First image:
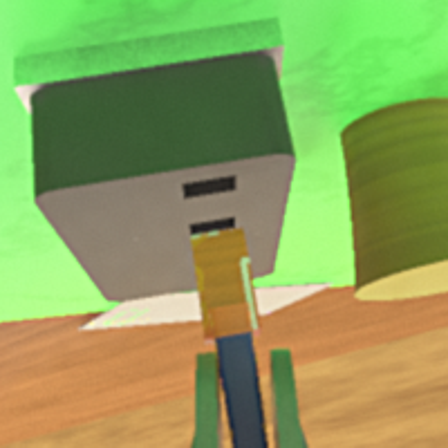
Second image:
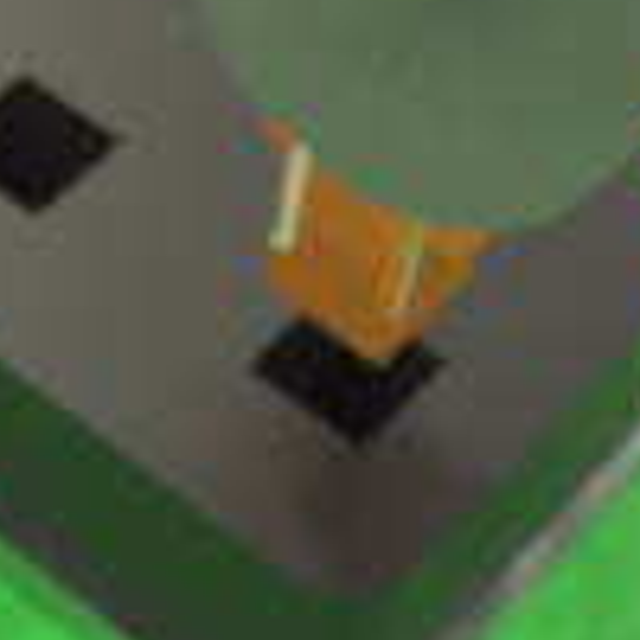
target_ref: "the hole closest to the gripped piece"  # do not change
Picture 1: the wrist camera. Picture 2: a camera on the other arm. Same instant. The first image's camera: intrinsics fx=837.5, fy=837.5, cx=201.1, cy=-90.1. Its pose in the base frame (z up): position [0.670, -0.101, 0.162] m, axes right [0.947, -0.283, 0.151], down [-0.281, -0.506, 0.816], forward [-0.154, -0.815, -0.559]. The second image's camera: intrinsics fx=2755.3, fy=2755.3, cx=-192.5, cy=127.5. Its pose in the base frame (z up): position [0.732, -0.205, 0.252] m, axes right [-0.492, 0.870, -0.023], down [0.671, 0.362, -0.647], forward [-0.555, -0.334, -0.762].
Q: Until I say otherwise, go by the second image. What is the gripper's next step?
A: It's lined up and straight, so slide it straight in.

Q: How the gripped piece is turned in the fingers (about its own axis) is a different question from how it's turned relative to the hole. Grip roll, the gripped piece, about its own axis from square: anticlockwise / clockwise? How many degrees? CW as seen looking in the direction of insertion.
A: clockwise, 1°
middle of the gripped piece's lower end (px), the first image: (217, 237)
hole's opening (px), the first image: (209, 187)
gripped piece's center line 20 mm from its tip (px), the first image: (241, 393)
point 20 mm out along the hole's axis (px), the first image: (232, 332)
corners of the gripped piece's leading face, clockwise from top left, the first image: (190, 235), (243, 226), (243, 239), (192, 248)
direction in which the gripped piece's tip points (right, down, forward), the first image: [-0.15, -0.82, 0.56]
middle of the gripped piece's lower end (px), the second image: (363, 284)
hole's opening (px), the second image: (347, 364)
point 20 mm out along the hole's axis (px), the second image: (397, 133)
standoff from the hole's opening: 7.4 mm
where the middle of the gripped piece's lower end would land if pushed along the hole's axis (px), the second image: (346, 364)
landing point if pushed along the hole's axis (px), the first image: (209, 187)
